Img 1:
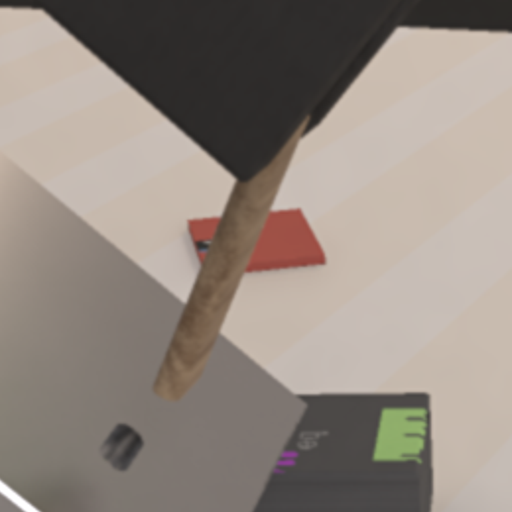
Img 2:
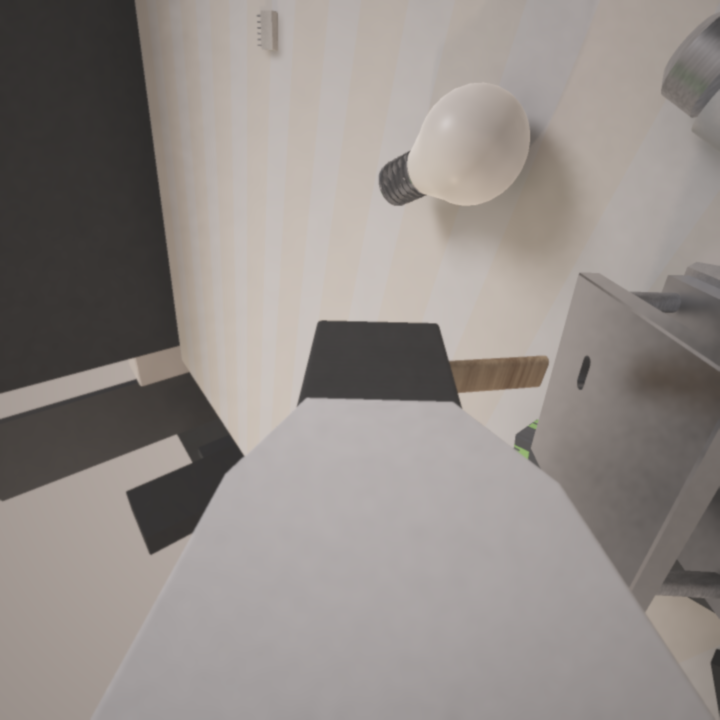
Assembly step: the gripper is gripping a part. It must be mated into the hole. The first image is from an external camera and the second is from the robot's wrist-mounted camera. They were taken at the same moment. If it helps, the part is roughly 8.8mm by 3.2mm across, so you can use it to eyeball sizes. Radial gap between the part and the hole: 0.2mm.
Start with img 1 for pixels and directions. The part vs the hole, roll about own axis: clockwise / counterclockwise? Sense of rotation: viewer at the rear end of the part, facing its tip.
clockwise
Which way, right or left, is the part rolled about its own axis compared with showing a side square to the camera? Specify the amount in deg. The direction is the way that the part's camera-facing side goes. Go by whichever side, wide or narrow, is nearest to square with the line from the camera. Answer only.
10.8 deg left
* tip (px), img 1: [177, 381]
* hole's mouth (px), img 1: [121, 446]
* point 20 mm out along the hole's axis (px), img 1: [232, 318]
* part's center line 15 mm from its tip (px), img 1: [226, 261]
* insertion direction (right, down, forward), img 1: [-0.62, 0.63, 0.46]
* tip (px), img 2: [540, 371]
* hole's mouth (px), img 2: [583, 372]
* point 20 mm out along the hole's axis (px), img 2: [501, 370]
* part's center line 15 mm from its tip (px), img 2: [486, 375]
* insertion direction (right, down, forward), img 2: [1.00, 0.03, -0.03]
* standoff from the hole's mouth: 1.04 cm
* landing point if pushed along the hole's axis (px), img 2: [583, 373]
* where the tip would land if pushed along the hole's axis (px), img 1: [120, 446]
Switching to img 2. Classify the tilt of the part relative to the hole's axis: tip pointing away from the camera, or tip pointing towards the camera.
away
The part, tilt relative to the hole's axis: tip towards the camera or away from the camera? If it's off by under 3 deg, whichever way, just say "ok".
away
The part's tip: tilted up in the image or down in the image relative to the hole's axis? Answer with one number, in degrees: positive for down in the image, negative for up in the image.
-5.0
